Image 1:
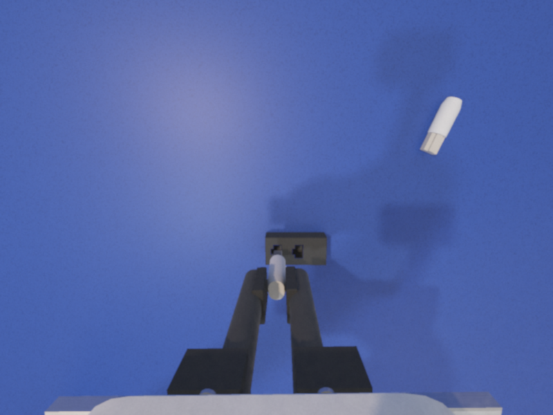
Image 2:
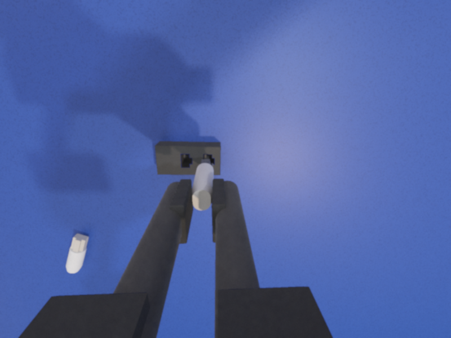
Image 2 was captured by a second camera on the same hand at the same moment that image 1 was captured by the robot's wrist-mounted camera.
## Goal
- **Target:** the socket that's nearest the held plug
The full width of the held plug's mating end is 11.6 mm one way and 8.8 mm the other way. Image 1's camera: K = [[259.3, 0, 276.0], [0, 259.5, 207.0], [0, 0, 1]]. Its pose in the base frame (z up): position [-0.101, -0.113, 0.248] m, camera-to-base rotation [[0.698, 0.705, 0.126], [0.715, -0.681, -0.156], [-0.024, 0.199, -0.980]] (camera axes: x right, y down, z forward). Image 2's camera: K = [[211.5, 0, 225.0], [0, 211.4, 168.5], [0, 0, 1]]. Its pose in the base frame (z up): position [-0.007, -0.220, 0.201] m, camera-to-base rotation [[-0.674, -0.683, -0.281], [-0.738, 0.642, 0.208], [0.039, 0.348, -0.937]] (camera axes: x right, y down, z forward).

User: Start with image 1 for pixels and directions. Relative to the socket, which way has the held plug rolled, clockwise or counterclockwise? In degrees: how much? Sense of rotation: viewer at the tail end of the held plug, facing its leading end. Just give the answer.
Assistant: counterclockwise, 2°
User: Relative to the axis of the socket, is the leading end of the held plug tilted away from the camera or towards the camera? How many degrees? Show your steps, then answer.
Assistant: If it were straight, the held plug would be seen about 22° from end-on
It's seen about 22° from end-on
Its tail end leans 22 - 22 = 0°
Answer: 0°
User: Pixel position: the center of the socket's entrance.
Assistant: (277, 251)
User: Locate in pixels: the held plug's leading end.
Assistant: (278, 256)
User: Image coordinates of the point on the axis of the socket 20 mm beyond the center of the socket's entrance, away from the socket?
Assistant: (276, 260)
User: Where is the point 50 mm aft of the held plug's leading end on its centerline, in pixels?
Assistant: (276, 285)
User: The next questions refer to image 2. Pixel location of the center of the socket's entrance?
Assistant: (207, 161)
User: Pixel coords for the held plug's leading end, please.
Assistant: (206, 166)
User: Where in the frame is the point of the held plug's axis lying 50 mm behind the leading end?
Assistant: (202, 195)
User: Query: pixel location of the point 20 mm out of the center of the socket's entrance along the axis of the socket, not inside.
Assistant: (206, 169)
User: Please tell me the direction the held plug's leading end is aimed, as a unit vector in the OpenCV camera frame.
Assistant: [-0.04, -0.35, 0.94]
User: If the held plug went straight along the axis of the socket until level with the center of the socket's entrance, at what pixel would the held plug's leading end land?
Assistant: (206, 161)
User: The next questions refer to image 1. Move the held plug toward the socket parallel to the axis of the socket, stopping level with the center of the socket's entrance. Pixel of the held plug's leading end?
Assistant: (278, 251)
